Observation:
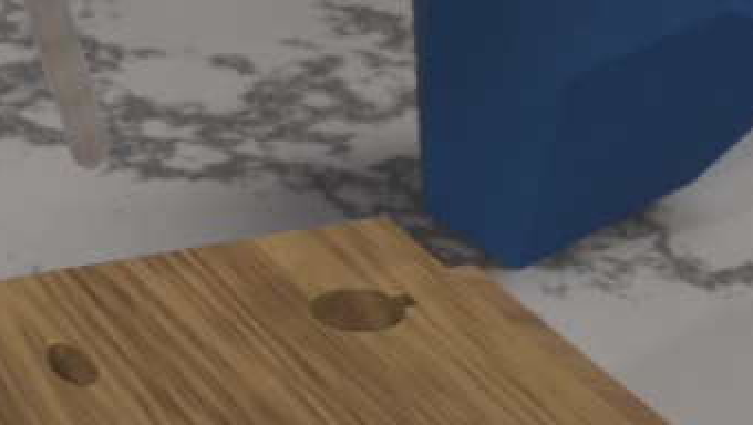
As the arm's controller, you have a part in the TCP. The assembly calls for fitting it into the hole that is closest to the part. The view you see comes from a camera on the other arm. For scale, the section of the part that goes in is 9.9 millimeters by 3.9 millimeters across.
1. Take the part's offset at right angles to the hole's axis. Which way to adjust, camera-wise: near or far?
Far.
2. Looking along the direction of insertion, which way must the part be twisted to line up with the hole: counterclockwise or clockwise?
counterclockwise
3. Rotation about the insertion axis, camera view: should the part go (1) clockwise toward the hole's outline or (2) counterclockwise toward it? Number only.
2
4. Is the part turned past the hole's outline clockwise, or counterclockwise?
clockwise
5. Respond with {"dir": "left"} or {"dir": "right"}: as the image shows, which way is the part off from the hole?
{"dir": "right"}
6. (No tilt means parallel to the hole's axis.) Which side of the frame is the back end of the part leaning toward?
Left
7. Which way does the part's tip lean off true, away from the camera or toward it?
Away
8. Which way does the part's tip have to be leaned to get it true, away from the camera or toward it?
Toward
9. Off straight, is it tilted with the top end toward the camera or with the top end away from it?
Top toward
